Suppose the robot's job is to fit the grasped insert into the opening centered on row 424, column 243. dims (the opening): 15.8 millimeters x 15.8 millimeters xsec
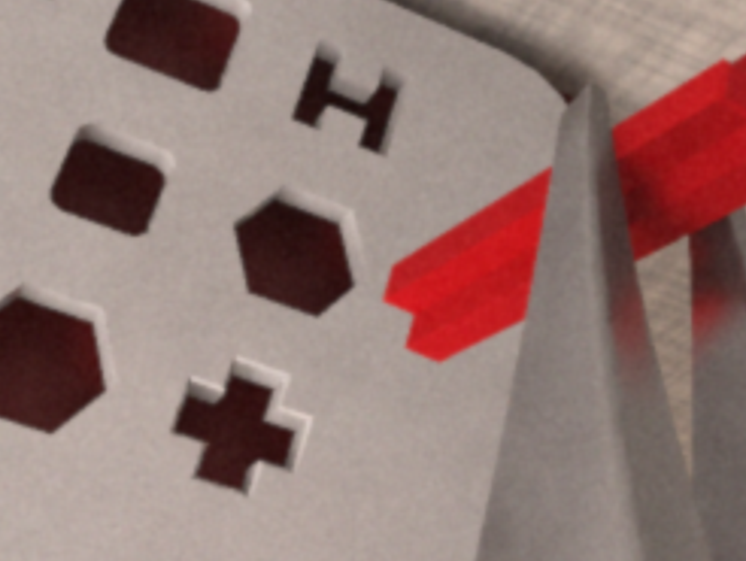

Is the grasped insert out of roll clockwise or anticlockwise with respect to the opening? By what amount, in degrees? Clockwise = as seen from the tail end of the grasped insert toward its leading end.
0°
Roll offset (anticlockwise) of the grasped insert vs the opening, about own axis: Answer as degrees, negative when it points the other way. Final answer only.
0
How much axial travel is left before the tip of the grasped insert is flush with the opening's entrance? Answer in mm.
23.6 mm
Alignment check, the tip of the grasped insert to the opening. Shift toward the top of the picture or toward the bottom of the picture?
down
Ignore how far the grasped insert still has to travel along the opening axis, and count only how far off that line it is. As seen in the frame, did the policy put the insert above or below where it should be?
Above
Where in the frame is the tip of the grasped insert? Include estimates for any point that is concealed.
[433, 305]
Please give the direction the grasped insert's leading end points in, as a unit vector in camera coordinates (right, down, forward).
[-0.61, 0.39, 0.69]
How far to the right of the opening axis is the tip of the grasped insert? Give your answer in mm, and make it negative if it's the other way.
15.3
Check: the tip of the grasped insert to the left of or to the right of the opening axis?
right
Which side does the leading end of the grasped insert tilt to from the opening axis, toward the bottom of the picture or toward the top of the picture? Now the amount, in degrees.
1° up
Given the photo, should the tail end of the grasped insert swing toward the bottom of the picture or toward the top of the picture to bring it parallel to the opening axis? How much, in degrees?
1° up
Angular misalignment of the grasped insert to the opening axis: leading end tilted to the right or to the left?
left
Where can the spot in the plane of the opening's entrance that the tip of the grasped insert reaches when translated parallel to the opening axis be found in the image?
[368, 363]
